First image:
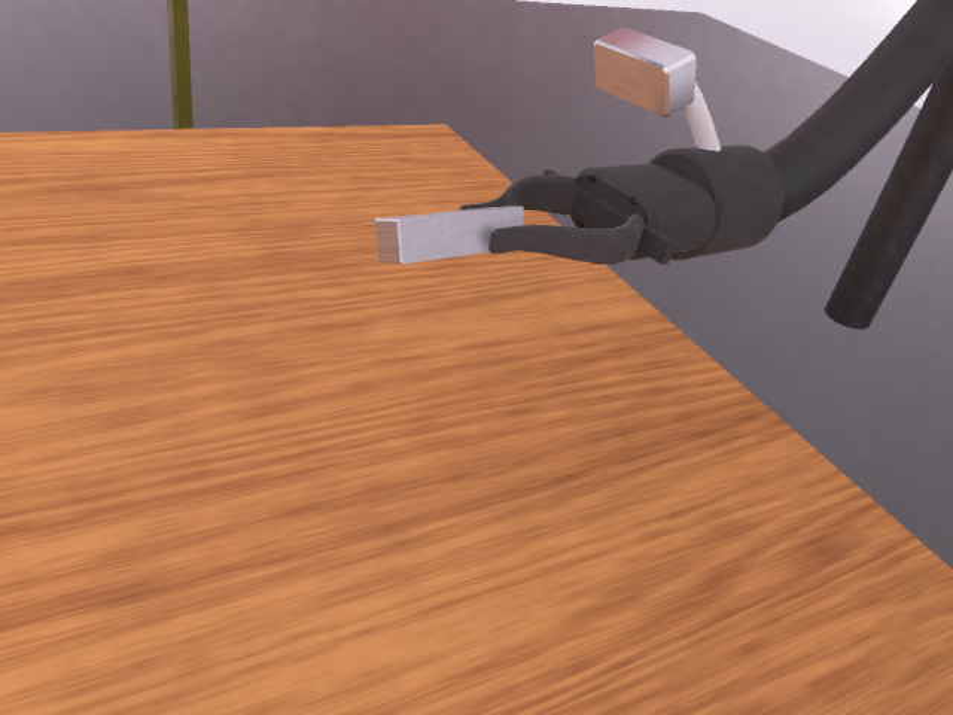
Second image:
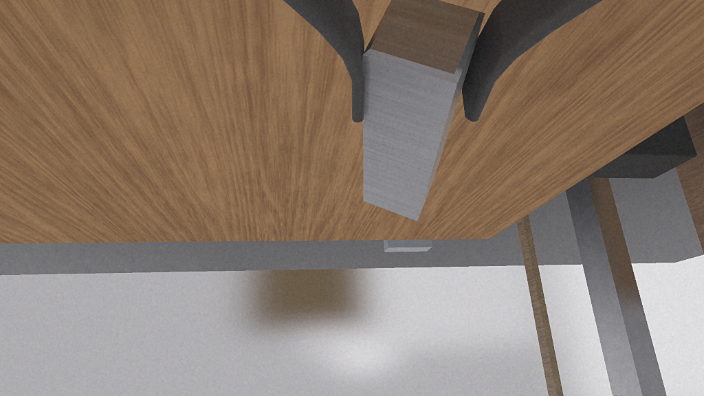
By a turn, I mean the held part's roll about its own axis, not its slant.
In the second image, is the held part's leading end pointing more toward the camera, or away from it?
away

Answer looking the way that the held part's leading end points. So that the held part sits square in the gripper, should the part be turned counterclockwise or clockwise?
counterclockwise
